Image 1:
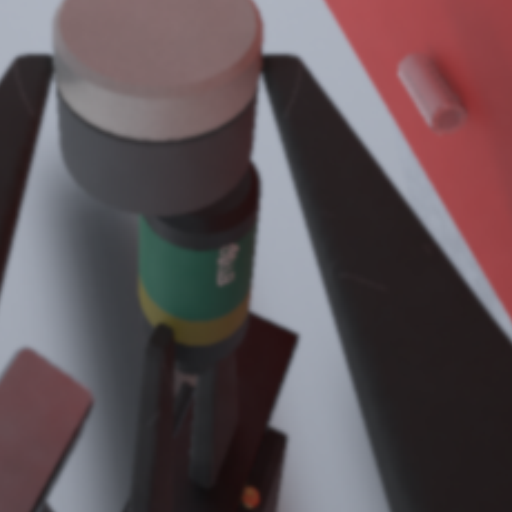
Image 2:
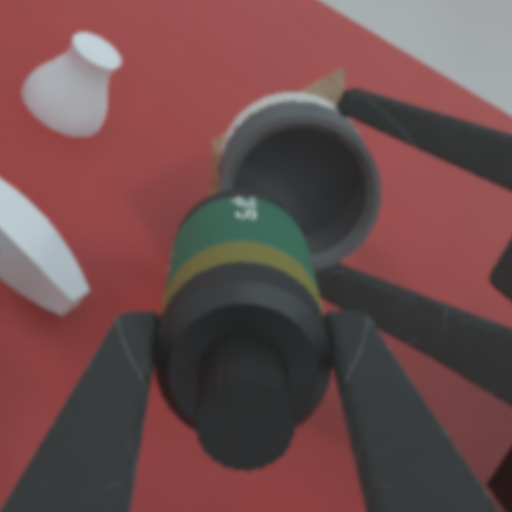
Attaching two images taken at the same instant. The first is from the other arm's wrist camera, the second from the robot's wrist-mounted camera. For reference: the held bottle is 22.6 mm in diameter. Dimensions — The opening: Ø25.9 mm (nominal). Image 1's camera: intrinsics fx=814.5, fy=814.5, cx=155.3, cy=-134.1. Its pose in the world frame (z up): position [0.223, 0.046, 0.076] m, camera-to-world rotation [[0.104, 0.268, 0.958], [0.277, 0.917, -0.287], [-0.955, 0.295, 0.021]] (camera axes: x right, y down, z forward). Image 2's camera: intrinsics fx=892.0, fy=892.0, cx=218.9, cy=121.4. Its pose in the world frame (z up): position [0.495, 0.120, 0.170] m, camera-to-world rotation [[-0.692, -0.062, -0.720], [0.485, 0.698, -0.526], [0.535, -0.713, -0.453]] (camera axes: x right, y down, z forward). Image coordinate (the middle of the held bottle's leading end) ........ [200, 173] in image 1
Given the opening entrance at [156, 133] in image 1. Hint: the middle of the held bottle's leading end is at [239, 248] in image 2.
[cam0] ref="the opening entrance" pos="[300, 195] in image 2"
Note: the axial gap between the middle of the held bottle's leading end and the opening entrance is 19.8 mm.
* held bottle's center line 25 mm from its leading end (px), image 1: [196, 261]
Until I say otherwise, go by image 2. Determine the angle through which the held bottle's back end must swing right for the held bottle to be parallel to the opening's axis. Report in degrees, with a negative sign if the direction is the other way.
0
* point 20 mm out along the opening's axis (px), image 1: [155, 216]
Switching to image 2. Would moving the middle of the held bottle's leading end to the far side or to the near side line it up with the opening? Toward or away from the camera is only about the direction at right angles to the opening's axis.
near side
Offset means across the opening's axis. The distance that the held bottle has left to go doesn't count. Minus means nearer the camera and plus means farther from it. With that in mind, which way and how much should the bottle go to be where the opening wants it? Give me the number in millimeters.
-1.5 mm
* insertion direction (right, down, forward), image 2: [0.01, -0.22, 0.97]
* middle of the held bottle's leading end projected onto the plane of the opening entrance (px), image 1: [204, 93]
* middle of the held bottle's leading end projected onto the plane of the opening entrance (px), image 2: [238, 211]
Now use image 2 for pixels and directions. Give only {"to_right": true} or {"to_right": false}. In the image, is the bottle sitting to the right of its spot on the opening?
{"to_right": false}
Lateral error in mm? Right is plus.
-12.1 mm
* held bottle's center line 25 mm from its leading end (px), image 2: [241, 312]
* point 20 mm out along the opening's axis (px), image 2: [309, 231]
